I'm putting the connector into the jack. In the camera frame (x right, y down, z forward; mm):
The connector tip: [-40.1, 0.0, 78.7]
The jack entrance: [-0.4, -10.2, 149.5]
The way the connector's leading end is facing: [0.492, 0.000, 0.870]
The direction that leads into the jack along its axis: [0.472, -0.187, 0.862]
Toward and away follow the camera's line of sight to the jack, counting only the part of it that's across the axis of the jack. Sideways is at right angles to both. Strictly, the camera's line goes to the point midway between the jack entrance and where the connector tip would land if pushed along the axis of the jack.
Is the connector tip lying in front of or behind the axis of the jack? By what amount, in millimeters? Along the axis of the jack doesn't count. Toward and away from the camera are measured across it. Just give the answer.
0 mm
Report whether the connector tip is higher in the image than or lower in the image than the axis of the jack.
Higher
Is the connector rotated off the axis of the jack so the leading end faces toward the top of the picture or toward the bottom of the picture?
Down
